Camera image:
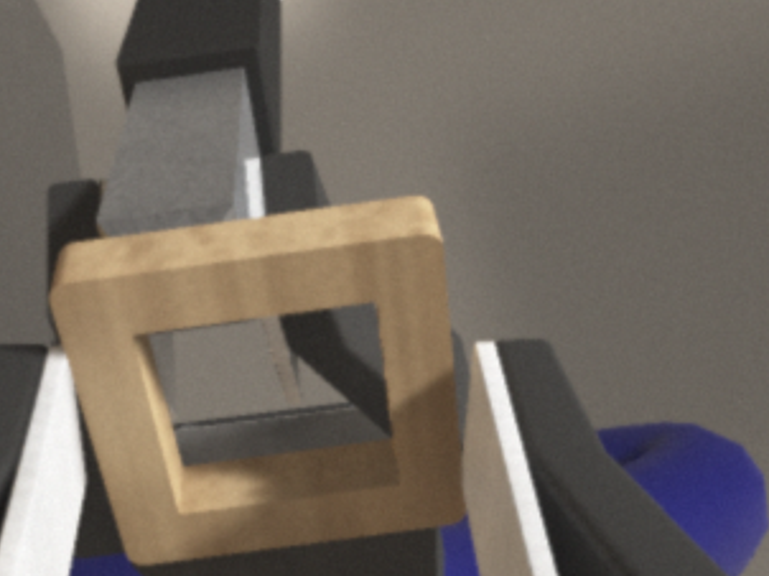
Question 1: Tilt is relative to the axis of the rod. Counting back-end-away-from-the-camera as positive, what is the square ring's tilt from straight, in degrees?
3 degrees
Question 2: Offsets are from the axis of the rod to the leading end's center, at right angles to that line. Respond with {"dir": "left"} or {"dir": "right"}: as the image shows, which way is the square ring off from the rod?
{"dir": "right"}
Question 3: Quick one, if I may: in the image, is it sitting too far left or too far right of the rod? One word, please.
right
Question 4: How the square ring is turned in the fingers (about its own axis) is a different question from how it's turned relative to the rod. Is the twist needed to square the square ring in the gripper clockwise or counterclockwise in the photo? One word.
clockwise
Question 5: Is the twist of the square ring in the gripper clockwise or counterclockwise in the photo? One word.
counterclockwise
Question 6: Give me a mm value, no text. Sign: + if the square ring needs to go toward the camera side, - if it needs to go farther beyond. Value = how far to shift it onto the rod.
8.7
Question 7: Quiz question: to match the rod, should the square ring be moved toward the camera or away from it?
Toward it
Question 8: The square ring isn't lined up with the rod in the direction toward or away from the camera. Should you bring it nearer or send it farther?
Nearer
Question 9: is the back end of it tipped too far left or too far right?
right
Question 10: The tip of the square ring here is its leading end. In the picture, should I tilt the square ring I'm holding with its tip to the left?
No
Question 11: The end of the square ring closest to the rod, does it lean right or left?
It leans left.
